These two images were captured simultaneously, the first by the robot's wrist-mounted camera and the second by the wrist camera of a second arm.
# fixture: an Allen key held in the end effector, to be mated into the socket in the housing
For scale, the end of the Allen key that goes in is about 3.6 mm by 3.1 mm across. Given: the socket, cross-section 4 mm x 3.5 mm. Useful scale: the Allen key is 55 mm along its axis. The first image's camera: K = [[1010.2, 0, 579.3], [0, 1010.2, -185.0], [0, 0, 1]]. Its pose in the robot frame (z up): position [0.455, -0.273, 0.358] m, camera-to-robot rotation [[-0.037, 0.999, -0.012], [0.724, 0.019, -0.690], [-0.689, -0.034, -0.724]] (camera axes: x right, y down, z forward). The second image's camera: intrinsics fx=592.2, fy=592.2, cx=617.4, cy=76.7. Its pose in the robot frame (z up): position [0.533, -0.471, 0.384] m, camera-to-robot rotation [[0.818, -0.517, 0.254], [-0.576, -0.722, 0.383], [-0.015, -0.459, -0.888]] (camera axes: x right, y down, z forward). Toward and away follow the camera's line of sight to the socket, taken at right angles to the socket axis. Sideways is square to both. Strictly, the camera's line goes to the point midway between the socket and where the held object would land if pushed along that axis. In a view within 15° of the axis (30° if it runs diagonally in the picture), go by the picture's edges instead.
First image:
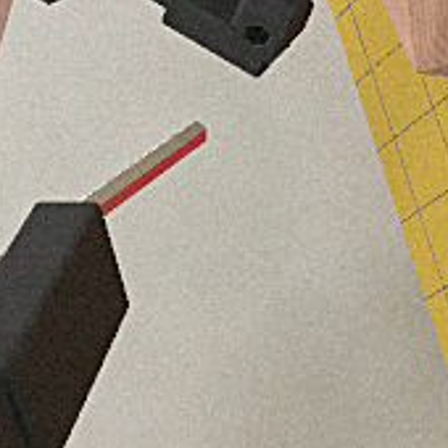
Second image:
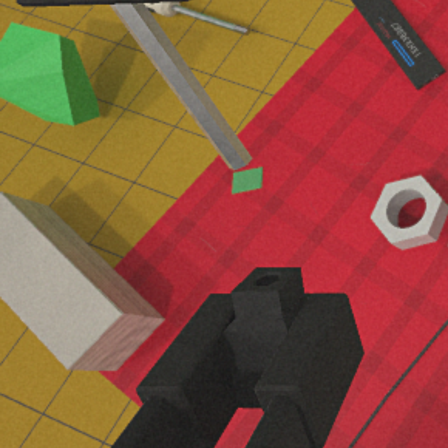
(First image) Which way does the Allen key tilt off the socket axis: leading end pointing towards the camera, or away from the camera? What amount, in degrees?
12° away
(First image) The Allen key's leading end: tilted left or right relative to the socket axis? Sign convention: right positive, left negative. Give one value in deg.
+18
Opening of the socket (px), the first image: x=256, y=37
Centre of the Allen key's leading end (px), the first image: x=197, y=132
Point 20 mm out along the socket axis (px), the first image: x=210, y=124
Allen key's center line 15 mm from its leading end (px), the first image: x=129, y=181
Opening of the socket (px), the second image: x=267, y=278
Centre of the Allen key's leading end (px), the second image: x=241, y=164
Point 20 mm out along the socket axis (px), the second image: x=249, y=174
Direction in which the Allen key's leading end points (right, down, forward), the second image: [0.22, 0.83, 0.51]
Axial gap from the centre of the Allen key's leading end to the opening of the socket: 22.3 mm
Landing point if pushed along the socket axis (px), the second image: x=262, y=282
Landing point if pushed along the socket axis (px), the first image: x=250, y=33
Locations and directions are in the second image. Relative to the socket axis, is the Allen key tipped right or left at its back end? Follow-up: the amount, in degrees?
20° left
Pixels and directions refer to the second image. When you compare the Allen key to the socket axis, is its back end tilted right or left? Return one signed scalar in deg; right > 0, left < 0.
-20
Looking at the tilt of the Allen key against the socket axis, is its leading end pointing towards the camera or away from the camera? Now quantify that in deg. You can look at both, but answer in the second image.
7° away
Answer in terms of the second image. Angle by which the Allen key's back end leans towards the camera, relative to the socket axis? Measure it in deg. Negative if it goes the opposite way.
+7
